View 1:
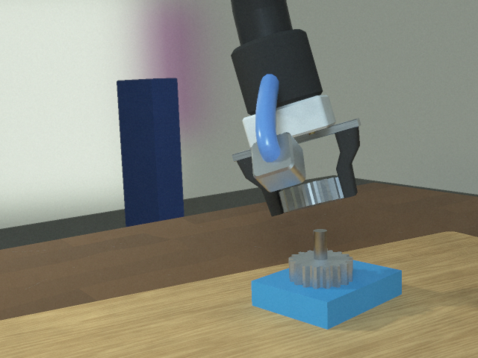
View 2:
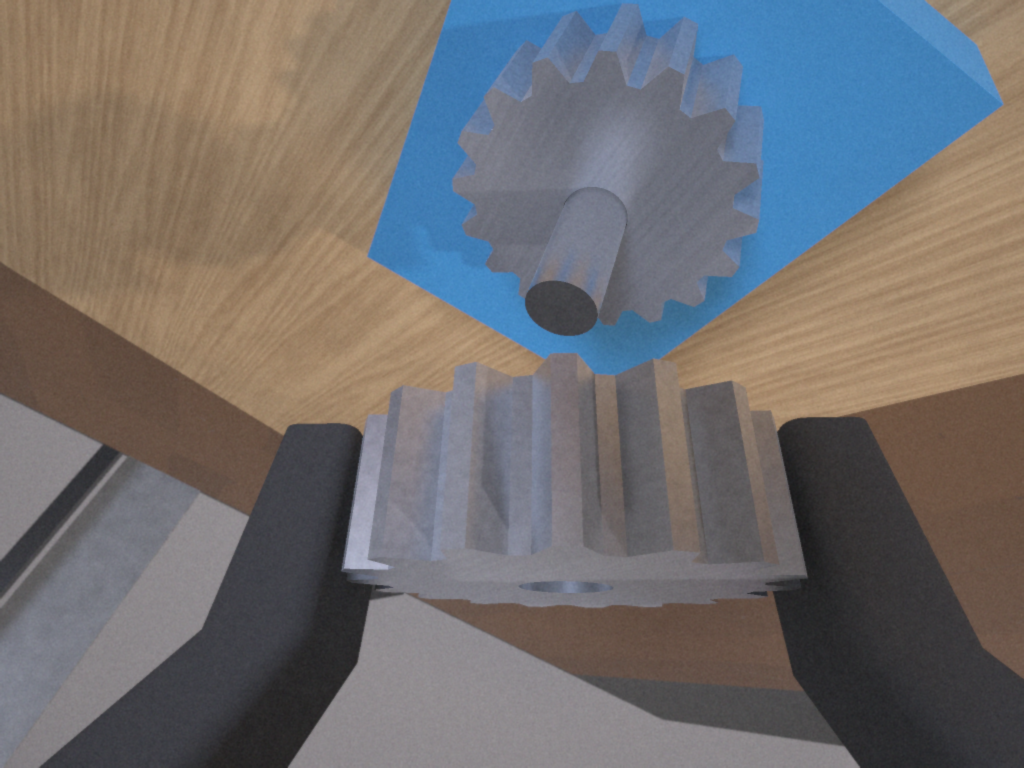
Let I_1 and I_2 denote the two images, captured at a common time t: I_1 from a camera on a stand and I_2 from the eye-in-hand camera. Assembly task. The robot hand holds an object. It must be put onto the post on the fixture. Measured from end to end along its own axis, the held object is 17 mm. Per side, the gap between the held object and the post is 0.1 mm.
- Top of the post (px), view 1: [320, 230]
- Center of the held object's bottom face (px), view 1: [314, 205]
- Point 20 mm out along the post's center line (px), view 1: [319, 205]
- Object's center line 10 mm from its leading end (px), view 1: [311, 193]
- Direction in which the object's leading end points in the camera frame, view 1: [0.23, 0.97, -0.10]
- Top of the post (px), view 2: [560, 309]
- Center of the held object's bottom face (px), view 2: [563, 450]
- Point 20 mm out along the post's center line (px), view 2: [519, 422]
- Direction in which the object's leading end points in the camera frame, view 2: [0.03, -0.89, 0.45]
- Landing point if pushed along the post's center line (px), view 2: [594, 346]
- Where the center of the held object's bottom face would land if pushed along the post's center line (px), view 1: [314, 228]
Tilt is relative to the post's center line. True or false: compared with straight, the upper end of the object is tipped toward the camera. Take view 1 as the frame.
False
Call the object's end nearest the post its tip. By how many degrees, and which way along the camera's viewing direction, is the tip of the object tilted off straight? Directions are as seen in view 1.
13° toward the camera
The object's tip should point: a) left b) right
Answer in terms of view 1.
a
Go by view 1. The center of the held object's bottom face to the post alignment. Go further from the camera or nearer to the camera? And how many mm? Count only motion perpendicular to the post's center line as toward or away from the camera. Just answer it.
Nearer, 7.1 mm
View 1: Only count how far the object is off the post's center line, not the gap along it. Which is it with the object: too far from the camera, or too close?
Too far from the camera, 7.1 mm.
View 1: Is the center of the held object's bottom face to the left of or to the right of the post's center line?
Left
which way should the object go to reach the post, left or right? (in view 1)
right
